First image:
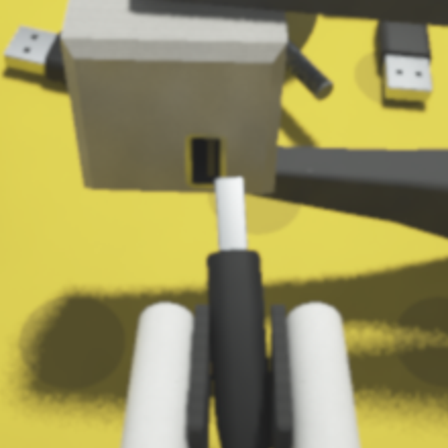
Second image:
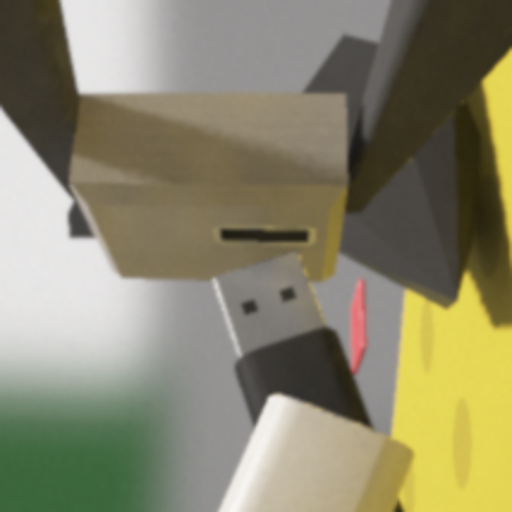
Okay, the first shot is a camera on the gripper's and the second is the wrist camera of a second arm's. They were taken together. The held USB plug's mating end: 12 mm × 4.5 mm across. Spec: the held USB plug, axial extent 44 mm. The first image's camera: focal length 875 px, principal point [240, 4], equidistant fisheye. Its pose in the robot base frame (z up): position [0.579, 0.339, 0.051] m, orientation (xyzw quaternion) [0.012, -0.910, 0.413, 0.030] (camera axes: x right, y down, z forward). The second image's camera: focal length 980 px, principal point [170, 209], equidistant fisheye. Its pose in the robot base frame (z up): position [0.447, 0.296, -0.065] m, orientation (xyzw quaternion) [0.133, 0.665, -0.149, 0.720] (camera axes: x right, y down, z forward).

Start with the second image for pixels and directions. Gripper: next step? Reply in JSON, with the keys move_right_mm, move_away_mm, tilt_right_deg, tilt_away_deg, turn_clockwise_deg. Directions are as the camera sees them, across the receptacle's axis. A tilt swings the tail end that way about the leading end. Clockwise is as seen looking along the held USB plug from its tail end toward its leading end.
{"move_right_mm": 1.0, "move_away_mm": 3.9, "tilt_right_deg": -20, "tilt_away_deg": 5, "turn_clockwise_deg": 2}
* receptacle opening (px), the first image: [205, 161]
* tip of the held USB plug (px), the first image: [228, 188]
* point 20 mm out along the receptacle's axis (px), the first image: [203, 259]
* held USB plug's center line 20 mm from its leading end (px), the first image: [236, 307]
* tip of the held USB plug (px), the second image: [256, 269]
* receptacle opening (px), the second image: [264, 235]
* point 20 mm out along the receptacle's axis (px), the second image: [260, 373]
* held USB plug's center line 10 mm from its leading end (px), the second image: [280, 335]
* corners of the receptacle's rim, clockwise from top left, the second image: [219, 227], [309, 229], [308, 242], [221, 241]
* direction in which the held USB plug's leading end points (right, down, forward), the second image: [-0.28, -0.84, 0.47]
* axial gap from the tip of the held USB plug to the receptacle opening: 7 mm
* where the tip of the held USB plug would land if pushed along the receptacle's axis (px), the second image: [257, 224]
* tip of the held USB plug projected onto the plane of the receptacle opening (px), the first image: [228, 158]
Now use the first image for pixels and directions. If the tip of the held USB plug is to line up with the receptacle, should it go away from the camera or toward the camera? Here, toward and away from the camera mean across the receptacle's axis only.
away
